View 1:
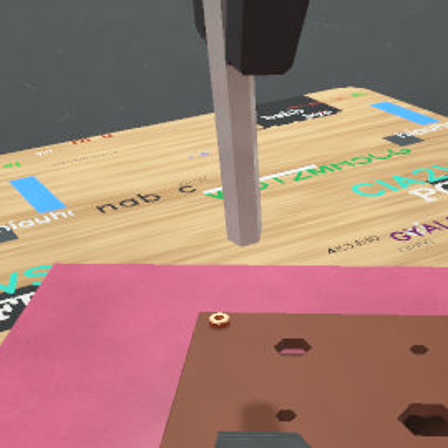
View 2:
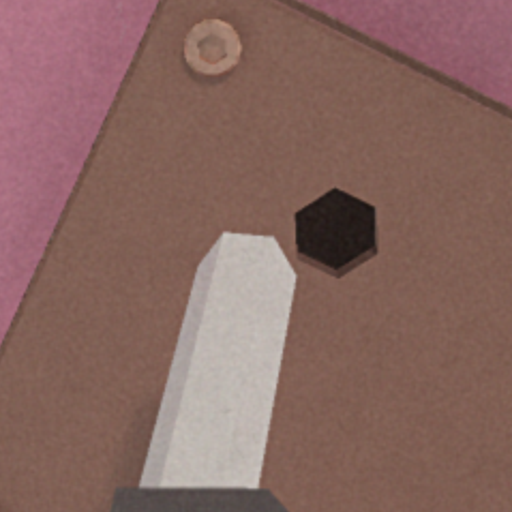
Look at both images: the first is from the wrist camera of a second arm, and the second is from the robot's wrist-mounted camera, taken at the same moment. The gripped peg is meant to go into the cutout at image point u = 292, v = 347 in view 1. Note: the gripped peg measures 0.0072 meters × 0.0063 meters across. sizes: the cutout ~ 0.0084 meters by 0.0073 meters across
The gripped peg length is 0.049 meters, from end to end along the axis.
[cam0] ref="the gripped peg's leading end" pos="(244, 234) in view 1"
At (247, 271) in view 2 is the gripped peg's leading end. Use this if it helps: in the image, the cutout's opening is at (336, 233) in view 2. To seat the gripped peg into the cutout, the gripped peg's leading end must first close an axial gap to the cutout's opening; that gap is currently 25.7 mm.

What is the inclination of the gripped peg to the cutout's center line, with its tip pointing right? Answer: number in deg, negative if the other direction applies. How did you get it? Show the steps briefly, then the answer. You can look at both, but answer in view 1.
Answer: Tip at (244, 234)
30 mm back along its center line: (234, 97)
If it were straight, that would be at (238, 70)
The difference has a component of 3.0 px left
At about 5.92 px/mm, that's 3.0 / 5.92 = 0.5 mm
Its rear end leans asin(0.5 / 30) = 1° that way, so its tip points right
Answer: 1
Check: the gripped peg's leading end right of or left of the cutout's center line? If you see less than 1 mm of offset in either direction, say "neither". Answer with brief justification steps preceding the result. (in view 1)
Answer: Tip at (244, 234), cutout at (292, 347)
Gap along the axis ≈ 25.7 mm
Pushed straight in, it lands at (249, 346)
Its miss has a component of 43.2 px left
Scale that way ≈ 4.64 px/mm
Offset = 43.2 / 4.64 = 9.3 mm
Answer: Left
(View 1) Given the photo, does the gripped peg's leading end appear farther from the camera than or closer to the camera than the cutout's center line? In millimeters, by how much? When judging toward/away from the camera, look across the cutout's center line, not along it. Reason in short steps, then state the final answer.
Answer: View 1: tip at (244, 234), cutout at (292, 347)
View 2: tip at (247, 271), cutout at (336, 233)
Let g be the gap along the axis, d the offset away from view 1's camera, and s the offset to the right in view 1
s ≈ -9.3 mm
In view 1 it looks 22.1 mm out along the axis: 0.85 g + 0.52 d + 0.02 s = 22.1
In view 2 it looks 0.9 mm out along the axis: 0.27 g - 0.77 d + 0.58 s = 0.9
Solving: g = 25.7 mm, d = 0.8 mm
Answer: Farther, 0.8 mm
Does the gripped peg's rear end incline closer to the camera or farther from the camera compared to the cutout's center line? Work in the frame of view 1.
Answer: Closer
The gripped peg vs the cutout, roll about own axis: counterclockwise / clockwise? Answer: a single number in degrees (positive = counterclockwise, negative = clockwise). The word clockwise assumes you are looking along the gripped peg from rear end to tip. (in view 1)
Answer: 23
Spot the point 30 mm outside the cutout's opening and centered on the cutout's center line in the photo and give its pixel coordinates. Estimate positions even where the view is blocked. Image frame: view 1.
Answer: (292, 213)
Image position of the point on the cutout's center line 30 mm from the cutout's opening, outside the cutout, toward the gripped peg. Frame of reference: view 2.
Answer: (365, 343)
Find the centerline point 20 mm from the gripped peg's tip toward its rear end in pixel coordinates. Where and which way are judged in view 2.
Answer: (207, 448)
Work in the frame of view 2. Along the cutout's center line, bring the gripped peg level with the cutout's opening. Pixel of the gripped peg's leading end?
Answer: (242, 188)
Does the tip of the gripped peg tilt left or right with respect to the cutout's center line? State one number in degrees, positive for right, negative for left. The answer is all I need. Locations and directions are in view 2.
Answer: 8
